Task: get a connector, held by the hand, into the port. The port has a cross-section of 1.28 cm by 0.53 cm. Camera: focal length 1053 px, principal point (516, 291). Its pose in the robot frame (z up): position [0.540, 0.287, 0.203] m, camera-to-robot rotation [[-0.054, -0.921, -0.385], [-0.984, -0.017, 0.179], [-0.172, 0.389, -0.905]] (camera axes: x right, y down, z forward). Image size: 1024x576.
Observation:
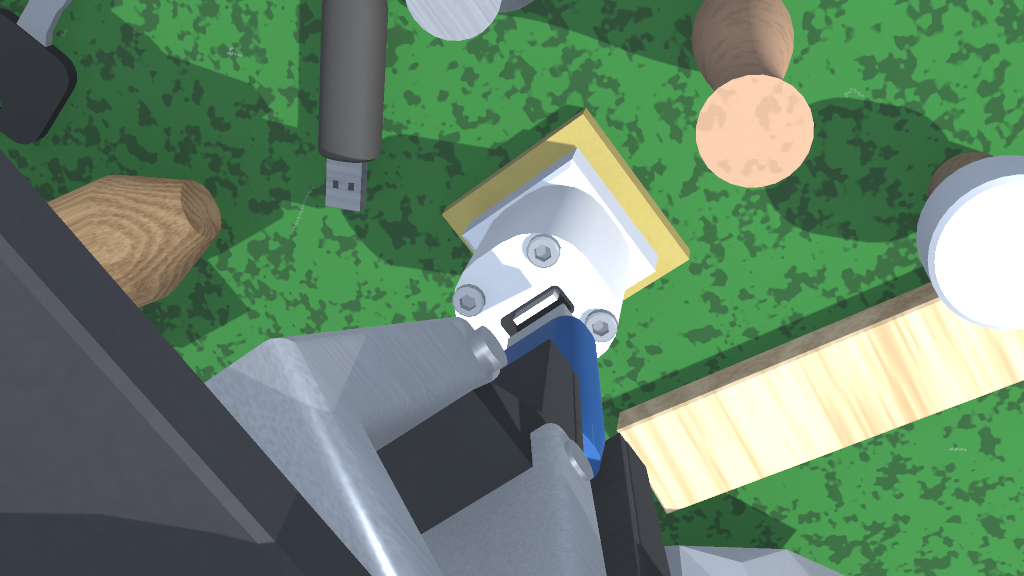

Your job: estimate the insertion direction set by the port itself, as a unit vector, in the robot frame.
[0.00, 0.00, -1.00]

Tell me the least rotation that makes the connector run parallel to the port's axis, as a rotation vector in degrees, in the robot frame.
[-8, -3, 0]

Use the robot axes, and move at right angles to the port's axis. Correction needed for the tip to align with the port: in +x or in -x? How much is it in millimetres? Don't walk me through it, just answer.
-x, 3 mm

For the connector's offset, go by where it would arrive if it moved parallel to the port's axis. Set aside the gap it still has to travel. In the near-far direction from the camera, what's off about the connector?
It's too near the camera.

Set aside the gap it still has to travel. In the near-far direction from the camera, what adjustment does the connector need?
Move it farther from the camera.

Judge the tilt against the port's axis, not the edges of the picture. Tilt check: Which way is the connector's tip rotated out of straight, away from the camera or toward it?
The tip is rotated 6° away from the camera.

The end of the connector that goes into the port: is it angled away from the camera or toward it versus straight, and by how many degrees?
Away from the camera, 6°
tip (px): (542, 330)
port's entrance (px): (537, 315)
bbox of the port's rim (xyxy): [502, 287, 572, 342]
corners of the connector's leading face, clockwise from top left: (507, 338), (563, 302), (578, 322), (521, 358)
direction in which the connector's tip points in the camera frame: [0.03, -0.34, 0.94]
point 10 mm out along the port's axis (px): (528, 338)
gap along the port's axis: 13 mm
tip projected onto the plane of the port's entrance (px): (552, 301)
